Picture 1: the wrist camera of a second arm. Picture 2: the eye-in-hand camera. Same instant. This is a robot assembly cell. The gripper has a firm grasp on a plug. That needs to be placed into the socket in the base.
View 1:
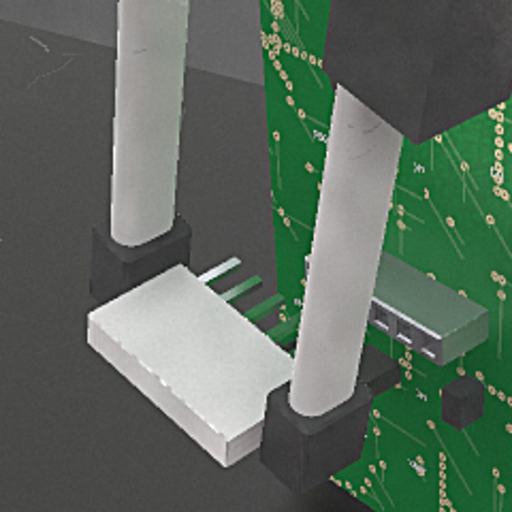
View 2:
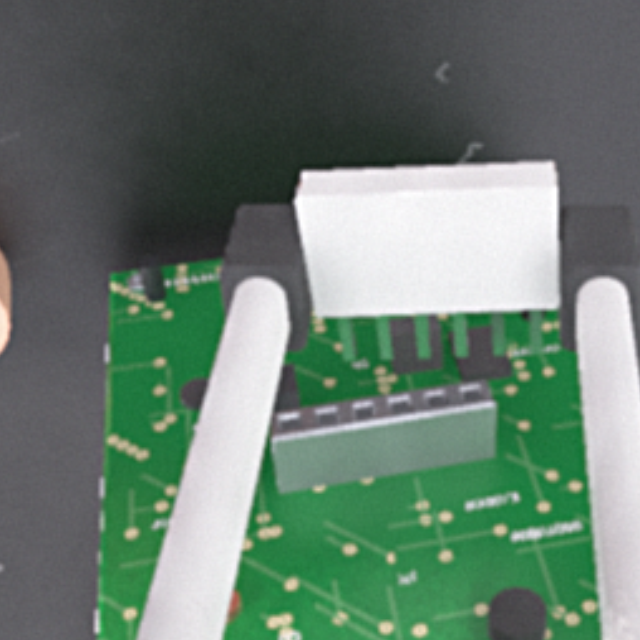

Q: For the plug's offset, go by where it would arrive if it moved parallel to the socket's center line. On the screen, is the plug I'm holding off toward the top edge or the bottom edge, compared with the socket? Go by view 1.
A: top
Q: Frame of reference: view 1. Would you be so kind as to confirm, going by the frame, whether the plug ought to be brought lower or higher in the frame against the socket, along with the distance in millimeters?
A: Lower, 6 mm
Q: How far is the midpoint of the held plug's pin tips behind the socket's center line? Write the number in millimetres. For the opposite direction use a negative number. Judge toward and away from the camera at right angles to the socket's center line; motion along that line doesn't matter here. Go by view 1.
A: 6
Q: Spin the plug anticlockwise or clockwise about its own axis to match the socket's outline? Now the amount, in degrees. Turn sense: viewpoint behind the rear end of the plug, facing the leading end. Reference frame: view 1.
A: 13° anticlockwise
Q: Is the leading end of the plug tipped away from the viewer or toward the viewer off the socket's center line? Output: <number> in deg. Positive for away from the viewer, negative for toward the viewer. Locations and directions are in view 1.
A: 2
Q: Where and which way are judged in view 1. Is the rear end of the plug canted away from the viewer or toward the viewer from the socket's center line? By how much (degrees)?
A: 2° toward
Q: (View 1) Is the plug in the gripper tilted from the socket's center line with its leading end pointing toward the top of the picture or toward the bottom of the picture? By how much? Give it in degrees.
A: 2° up
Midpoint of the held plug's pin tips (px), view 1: [292, 308]
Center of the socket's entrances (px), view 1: [369, 311]
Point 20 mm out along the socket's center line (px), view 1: [271, 366]
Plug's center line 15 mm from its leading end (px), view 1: [220, 351]
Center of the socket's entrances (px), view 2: [382, 407]
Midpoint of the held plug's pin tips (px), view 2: [443, 353]
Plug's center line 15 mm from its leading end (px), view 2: [434, 264]
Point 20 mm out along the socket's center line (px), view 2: [373, 292]
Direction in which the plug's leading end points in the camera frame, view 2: [0.05, 0.81, 0.58]
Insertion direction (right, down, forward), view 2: [0.00, 0.82, 0.58]
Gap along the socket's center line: 8 mm
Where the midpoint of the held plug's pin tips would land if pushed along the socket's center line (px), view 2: [444, 398]
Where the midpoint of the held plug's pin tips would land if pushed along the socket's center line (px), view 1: [331, 287]
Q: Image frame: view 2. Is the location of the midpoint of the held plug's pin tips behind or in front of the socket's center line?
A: Behind
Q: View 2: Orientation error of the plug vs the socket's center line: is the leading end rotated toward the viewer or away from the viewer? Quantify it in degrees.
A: 0°
